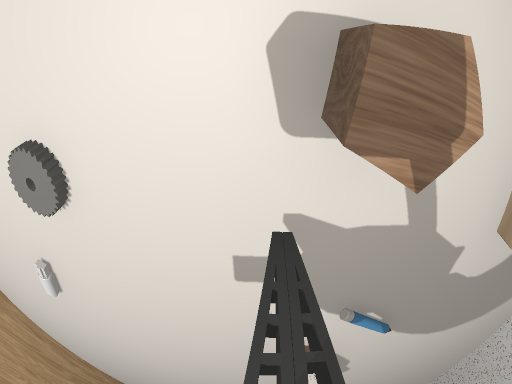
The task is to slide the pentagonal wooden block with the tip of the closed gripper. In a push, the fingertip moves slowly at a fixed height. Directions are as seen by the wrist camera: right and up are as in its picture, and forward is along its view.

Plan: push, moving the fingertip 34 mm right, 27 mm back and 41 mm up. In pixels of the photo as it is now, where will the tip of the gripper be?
(384, 128)

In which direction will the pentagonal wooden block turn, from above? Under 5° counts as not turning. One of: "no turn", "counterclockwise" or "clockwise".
no turn
